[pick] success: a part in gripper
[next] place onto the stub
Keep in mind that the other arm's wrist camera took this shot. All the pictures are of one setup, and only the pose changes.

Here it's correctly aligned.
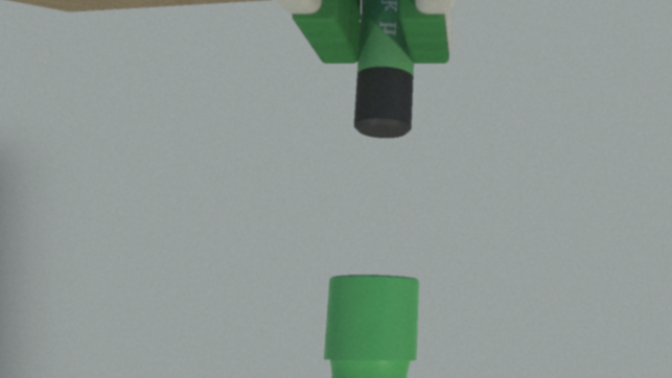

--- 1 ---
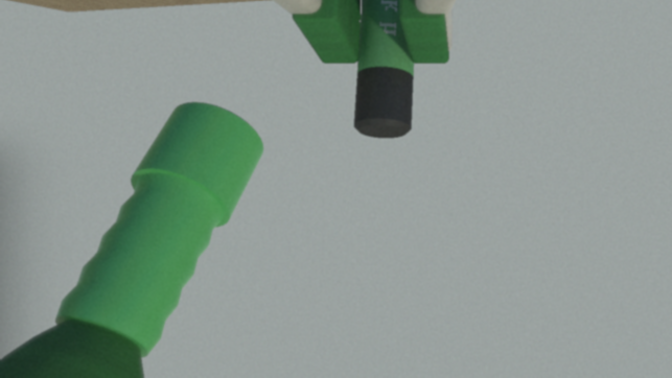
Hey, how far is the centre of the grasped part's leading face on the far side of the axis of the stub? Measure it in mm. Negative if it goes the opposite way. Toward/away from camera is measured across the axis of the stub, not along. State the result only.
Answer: -7.6
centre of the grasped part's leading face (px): (218, 132)
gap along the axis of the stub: 4.5 mm

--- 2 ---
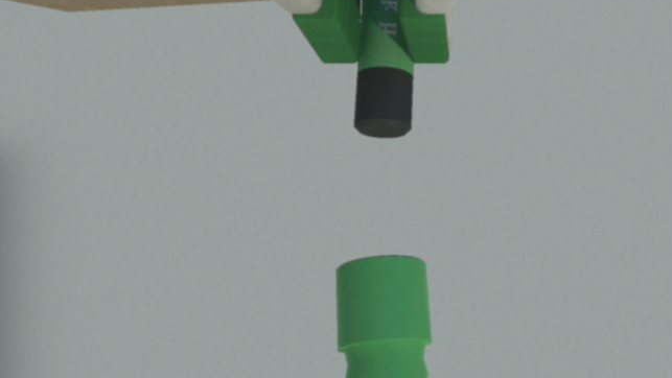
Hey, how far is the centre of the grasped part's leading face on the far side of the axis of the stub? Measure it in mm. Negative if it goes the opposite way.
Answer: -1.4
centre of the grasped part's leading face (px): (381, 266)
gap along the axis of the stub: 23.8 mm

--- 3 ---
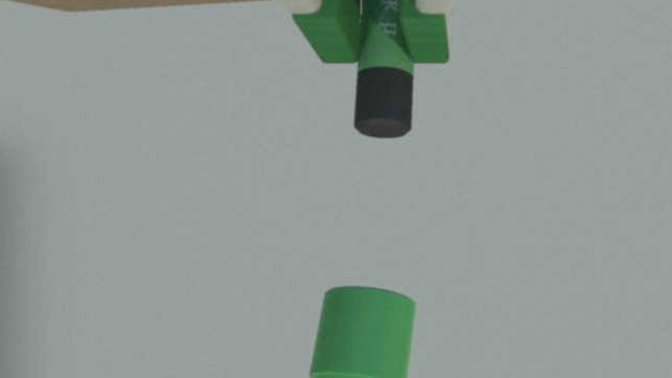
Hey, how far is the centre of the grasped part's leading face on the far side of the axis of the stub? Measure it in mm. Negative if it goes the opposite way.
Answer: -2.3
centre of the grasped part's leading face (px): (370, 298)
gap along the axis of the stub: 29.1 mm

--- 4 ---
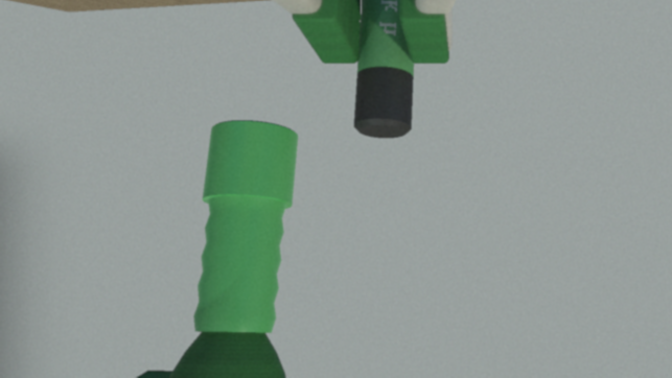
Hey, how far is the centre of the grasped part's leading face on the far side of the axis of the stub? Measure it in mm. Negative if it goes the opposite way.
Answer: 5.5
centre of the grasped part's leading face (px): (255, 131)
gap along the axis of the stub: 0.2 mm

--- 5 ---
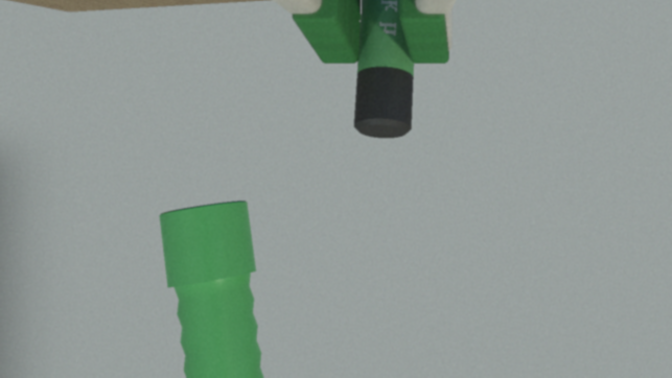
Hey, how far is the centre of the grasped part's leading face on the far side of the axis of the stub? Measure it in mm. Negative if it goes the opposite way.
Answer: 13.3
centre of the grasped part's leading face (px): (204, 207)
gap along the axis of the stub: 13.0 mm
